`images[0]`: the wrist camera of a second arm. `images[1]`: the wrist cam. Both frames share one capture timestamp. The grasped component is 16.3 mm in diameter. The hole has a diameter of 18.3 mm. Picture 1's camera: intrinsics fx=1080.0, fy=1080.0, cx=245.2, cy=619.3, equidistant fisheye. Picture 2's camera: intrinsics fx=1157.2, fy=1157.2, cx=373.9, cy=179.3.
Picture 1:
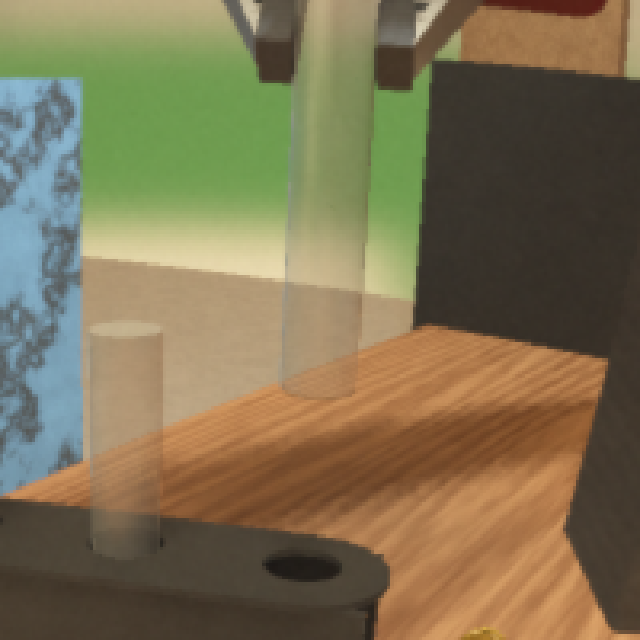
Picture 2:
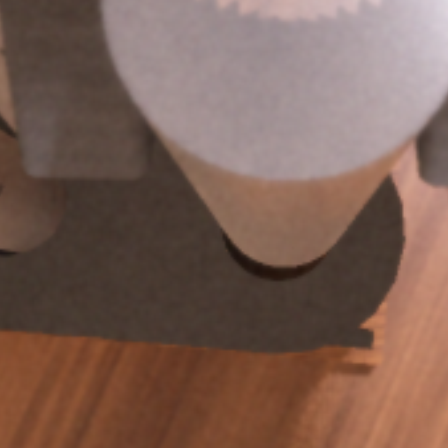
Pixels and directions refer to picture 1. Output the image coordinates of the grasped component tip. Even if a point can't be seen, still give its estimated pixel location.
(317, 391)
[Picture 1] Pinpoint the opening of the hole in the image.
(302, 564)
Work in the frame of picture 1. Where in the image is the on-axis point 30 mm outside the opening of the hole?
(310, 439)
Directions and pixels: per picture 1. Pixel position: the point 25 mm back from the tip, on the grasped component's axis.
(324, 276)
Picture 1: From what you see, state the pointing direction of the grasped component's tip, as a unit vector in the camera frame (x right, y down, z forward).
[-0.04, 0.89, 0.46]
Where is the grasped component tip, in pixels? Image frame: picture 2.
(284, 201)
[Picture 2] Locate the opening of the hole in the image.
(278, 223)
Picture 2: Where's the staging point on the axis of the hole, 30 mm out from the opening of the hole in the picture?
(278, 206)
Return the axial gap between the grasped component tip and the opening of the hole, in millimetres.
41.2
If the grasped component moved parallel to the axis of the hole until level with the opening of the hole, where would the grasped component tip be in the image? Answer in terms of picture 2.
(283, 225)
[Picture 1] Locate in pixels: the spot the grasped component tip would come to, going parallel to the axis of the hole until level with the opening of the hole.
(306, 566)
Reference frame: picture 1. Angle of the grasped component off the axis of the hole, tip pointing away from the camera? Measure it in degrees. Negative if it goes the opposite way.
0
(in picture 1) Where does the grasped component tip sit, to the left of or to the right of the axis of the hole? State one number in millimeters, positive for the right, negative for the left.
0.8
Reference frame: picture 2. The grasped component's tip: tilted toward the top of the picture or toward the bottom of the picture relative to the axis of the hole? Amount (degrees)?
0°
